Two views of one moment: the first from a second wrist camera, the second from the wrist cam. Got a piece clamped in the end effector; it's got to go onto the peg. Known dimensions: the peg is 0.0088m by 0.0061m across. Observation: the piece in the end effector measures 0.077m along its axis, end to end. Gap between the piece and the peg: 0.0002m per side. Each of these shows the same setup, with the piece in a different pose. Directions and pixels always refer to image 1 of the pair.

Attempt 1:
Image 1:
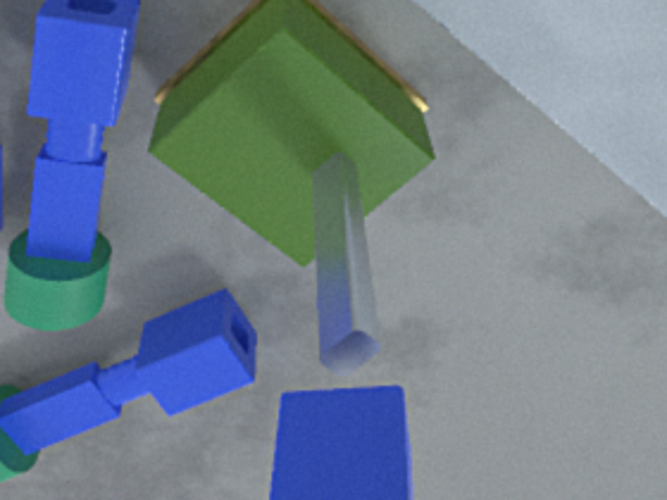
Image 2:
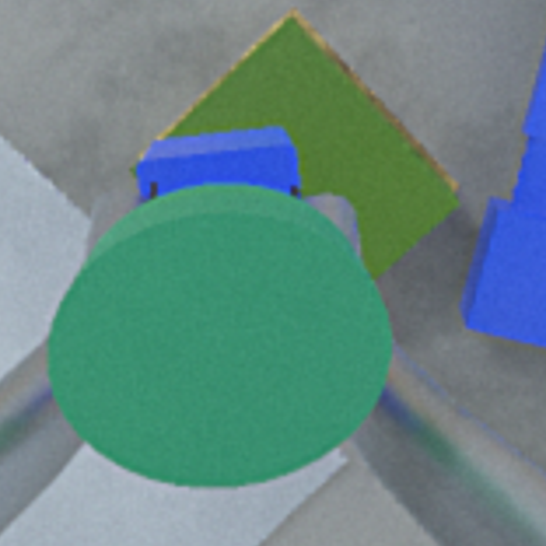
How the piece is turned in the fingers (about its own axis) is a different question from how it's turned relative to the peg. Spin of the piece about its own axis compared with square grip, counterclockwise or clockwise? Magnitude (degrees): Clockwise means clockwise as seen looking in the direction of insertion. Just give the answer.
7° counterclockwise
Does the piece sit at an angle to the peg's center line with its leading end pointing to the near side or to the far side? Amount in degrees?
1° to the near side
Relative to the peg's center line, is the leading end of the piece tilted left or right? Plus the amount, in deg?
6° right
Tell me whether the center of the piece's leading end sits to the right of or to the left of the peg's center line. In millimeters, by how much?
1.3 mm left

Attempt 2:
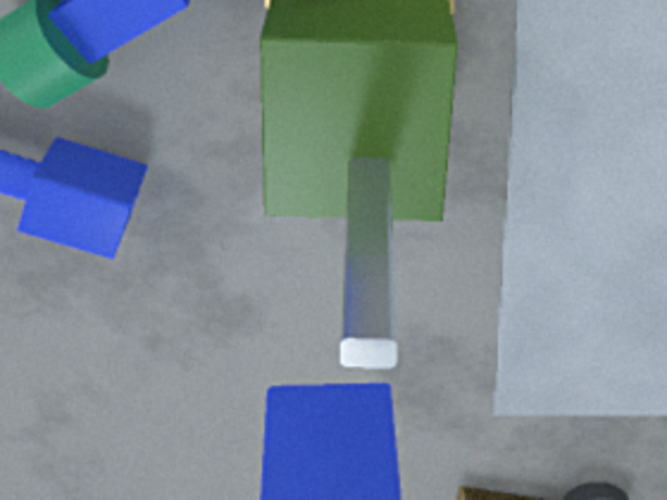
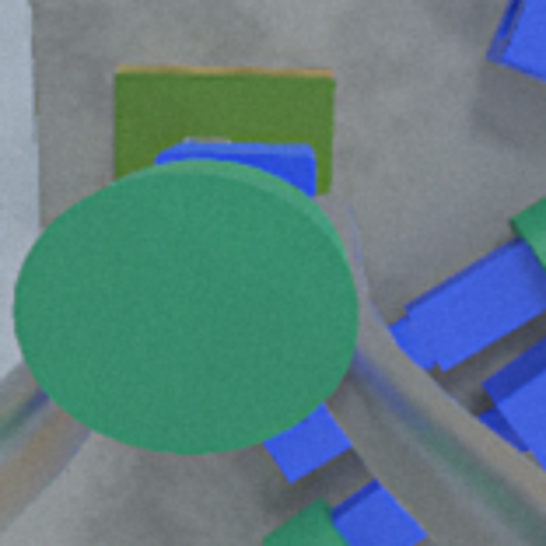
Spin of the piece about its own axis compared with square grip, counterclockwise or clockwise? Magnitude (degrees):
0°
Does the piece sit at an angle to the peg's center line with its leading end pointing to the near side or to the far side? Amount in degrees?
3° to the near side
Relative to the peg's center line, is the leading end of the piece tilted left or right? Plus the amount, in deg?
4° left
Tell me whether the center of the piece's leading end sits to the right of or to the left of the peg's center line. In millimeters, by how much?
5.8 mm left

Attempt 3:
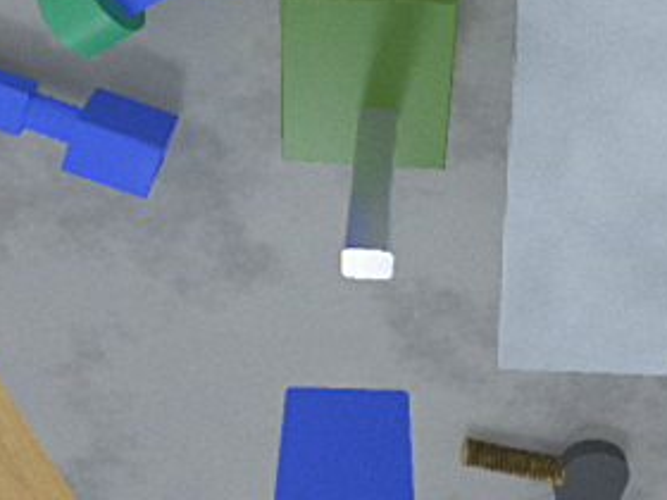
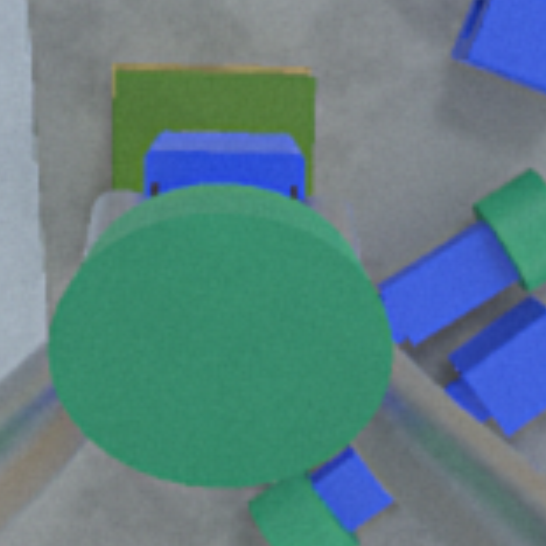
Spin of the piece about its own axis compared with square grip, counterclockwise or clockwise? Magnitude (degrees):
0°
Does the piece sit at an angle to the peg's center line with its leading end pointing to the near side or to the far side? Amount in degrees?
0°
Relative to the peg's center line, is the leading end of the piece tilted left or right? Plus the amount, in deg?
3° left
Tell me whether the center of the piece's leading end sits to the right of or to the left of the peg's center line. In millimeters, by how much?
1.4 mm left

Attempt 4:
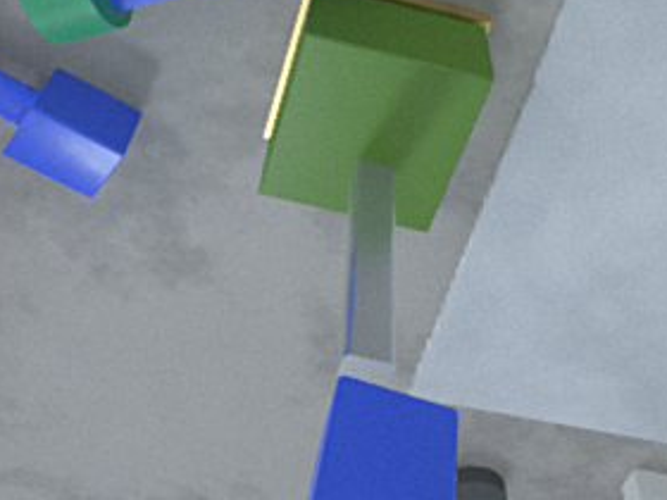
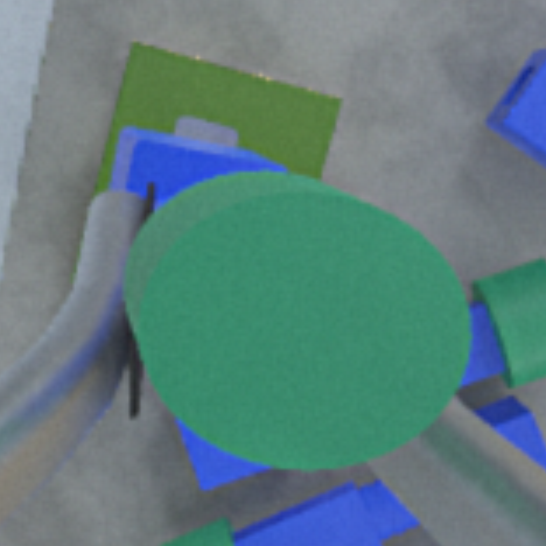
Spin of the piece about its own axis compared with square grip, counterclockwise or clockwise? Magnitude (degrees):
10° clockwise
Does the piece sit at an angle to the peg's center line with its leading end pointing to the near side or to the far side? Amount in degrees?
3° to the far side
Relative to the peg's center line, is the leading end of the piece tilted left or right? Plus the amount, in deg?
7° right
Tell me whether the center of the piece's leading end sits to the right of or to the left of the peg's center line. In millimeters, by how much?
3.6 mm right

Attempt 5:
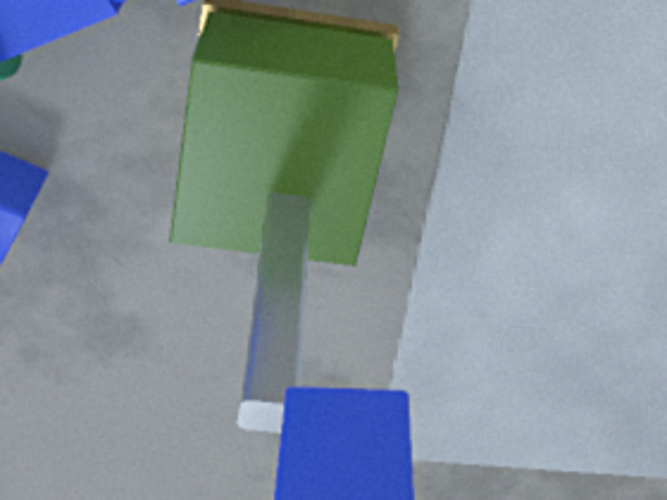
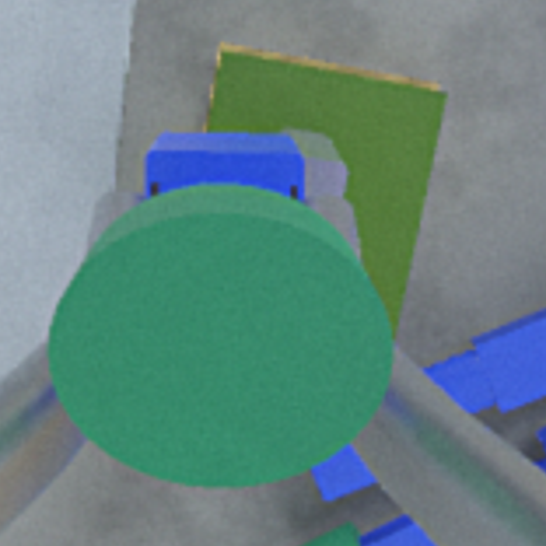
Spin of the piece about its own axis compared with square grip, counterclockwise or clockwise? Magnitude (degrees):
0°
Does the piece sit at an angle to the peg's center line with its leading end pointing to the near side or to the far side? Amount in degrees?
0°
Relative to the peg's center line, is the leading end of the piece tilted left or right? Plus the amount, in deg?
2° right
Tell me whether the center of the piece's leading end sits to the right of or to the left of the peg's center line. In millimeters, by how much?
11.4 mm right

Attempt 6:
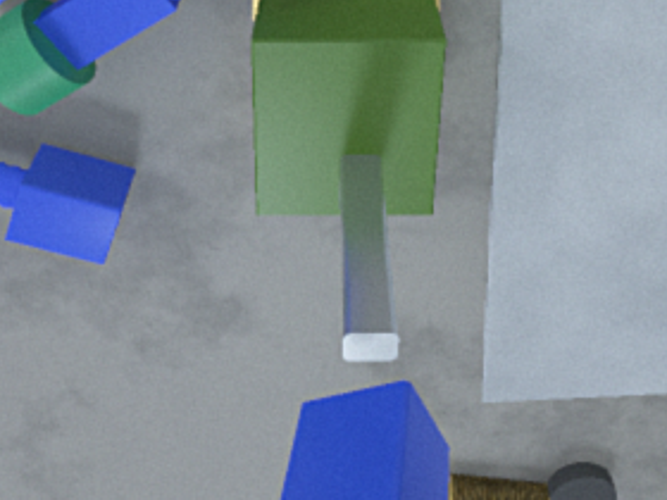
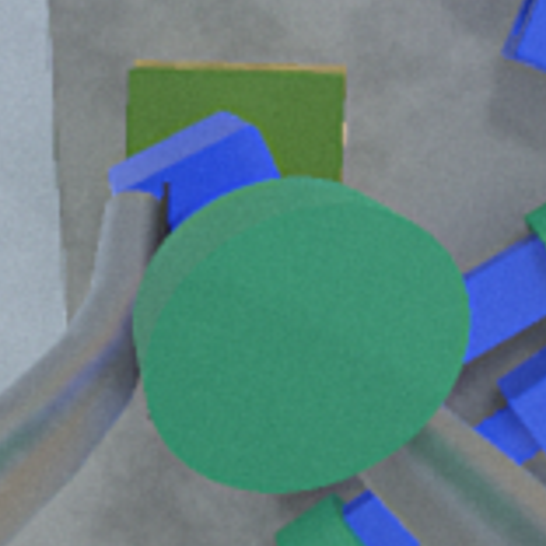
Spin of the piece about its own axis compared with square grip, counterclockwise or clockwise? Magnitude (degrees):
28° counterclockwise
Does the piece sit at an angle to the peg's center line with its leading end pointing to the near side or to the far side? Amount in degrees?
1° to the far side
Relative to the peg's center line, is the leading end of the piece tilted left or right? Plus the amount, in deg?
10° right
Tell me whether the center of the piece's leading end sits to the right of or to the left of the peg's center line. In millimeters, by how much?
0.0 mm
